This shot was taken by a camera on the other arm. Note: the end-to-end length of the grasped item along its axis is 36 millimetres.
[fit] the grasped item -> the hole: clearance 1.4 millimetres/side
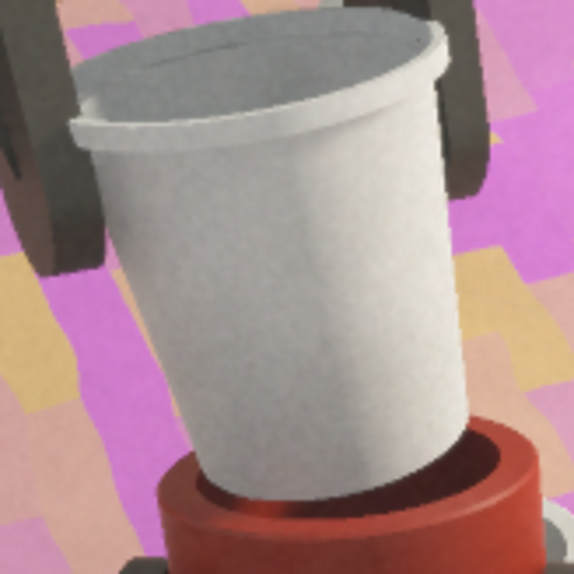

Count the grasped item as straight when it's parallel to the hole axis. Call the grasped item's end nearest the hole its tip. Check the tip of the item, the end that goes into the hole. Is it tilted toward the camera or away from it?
Away from it

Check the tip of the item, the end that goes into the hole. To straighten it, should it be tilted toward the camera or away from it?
Toward the camera

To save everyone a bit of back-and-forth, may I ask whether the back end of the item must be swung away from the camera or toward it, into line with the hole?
Away

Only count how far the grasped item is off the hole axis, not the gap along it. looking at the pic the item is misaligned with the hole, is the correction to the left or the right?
to the right

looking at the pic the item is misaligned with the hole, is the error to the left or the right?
to the left

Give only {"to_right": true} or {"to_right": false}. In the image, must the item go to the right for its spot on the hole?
{"to_right": true}

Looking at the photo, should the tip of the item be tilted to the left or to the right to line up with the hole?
To the left.

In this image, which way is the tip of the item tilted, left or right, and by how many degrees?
Right, 6.0 degrees

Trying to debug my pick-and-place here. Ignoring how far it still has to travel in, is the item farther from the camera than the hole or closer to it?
Farther

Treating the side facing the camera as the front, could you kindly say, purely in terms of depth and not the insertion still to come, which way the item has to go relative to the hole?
Toward the front

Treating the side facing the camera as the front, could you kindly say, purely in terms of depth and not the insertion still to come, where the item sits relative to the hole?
Behind it
